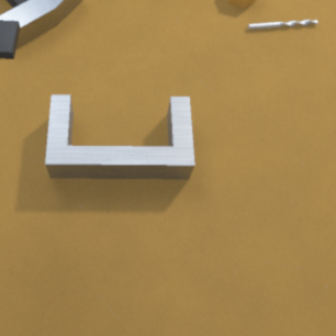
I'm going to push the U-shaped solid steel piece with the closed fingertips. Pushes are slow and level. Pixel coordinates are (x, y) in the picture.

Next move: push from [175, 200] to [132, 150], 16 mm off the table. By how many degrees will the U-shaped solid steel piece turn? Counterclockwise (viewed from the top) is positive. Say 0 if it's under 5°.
12
